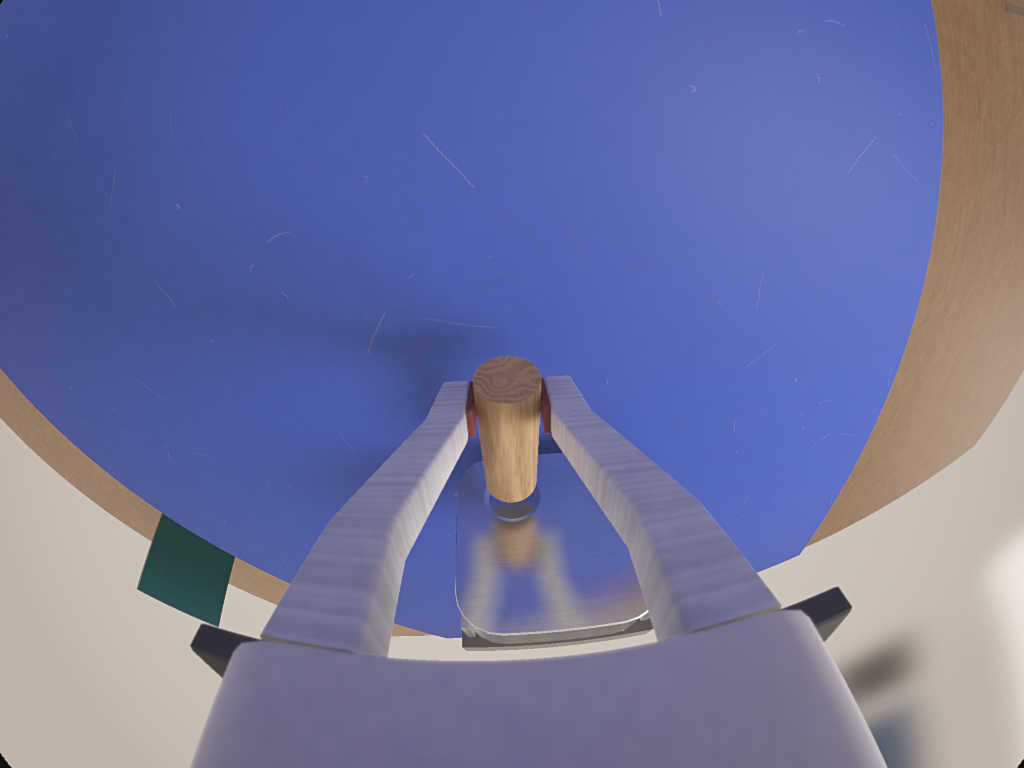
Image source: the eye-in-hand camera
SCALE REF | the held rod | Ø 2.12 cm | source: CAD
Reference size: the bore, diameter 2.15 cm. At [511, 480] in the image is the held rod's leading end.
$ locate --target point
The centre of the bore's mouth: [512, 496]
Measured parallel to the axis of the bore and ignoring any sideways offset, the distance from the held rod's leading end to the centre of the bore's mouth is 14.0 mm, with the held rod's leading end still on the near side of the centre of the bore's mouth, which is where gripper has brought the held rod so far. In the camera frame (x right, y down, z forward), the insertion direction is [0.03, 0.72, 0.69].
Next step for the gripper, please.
It's lined up and straight, so push it straight in.
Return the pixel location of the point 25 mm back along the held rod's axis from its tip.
[509, 445]
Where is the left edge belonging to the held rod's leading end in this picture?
[485, 481]
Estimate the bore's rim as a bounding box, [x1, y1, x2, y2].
[488, 476, 536, 517]
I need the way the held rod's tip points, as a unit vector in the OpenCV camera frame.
[0.02, 0.72, 0.69]
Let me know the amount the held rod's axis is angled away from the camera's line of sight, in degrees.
32
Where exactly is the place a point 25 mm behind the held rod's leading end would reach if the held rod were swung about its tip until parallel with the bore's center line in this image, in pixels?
[508, 445]
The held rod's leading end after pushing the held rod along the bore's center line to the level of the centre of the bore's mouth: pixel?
[512, 496]
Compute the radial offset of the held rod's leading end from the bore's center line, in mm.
0.1
